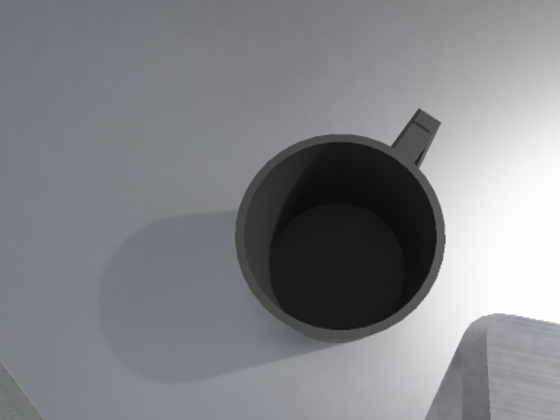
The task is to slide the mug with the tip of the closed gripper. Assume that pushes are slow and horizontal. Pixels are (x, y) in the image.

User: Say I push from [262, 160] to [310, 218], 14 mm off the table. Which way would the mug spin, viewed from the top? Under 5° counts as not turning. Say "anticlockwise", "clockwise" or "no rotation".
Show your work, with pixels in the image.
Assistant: In the image, it goes mostly down.
The center of mass is at [345, 247]. Projected to the push's height, it's at [344, 256].
The push's line passes through the center of mass.
Pushing down, through the center of mass, slides it with almost no turn.
Answer: no rotation
